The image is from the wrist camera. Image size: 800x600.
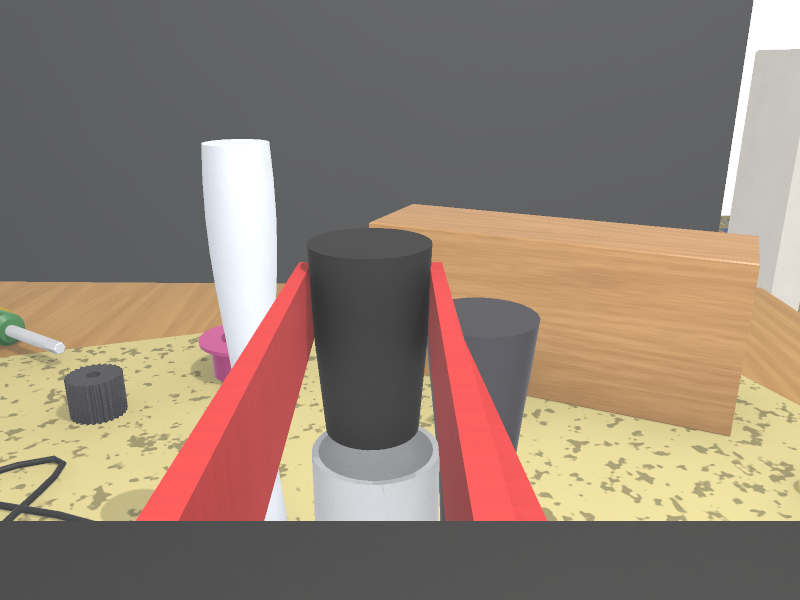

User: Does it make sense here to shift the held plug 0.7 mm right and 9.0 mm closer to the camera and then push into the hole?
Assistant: Yes. It's already straight, so go ahead.
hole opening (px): [375, 448]
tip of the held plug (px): [372, 425]
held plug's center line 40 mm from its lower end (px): [370, 266]
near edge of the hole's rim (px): [376, 480]
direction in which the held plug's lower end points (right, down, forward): [0.00, 0.95, 0.33]
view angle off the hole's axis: 59°
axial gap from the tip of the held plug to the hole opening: 0.8 mm
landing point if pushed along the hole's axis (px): [372, 428]
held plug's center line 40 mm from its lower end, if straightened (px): [370, 266]
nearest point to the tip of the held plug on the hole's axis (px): [375, 445]
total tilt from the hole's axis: 0°
